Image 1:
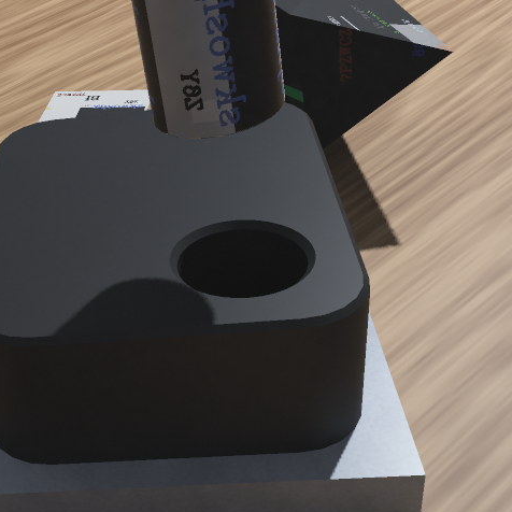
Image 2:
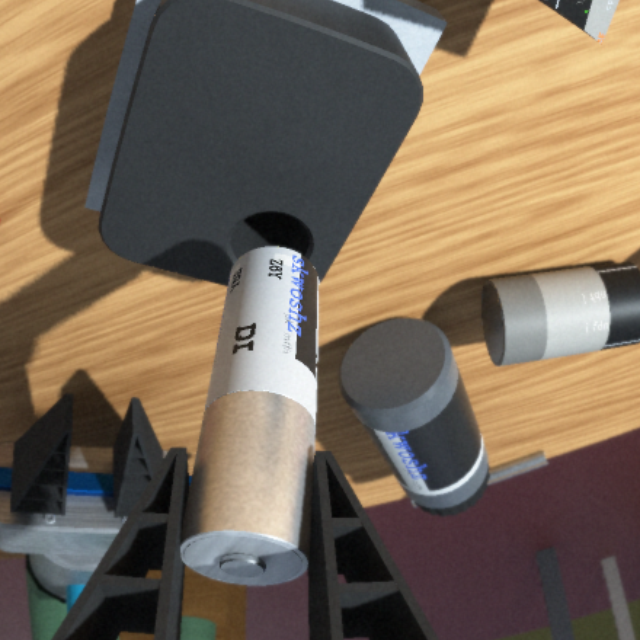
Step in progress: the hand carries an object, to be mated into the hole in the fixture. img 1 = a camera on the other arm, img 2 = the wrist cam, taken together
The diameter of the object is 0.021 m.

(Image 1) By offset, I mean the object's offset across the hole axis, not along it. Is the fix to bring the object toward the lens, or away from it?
Toward the lens, 8.1 mm.
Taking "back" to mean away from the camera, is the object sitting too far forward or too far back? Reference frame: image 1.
too far back
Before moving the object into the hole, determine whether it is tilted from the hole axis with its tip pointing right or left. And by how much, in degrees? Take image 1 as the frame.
Right, 6 degrees
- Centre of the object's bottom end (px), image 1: (218, 110)
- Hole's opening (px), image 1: (241, 256)
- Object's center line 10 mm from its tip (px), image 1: (209, 51)
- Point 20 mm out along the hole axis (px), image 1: (239, 149)
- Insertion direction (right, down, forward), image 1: [0.15, 0.80, 0.58]
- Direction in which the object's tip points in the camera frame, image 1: [0.25, 0.81, 0.54]
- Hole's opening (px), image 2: (270, 246)
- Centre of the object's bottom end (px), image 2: (274, 281)
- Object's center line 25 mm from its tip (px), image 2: (266, 359)
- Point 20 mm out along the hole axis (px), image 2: (271, 298)
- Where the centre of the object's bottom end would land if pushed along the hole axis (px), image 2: (272, 220)
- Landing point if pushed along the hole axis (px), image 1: (221, 232)
